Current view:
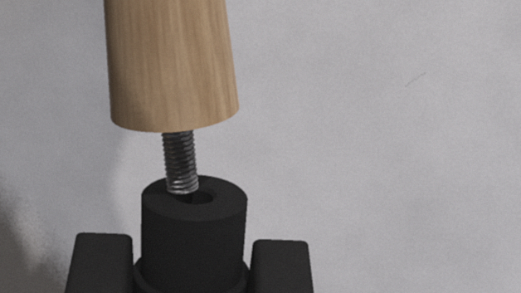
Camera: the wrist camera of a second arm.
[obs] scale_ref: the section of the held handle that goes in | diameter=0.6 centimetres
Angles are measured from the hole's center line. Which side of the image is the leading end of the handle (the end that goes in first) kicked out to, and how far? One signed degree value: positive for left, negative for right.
-7°

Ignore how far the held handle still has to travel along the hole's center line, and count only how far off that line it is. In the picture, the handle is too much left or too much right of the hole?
Too much left
